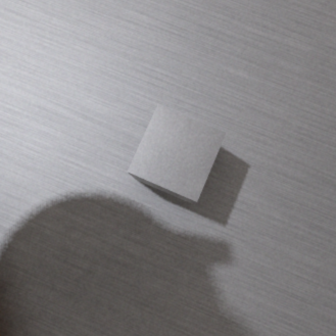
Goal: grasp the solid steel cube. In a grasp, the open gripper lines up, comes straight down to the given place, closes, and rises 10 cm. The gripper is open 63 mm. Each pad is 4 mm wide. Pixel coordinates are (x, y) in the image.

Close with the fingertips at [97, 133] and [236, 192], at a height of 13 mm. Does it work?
Yes.
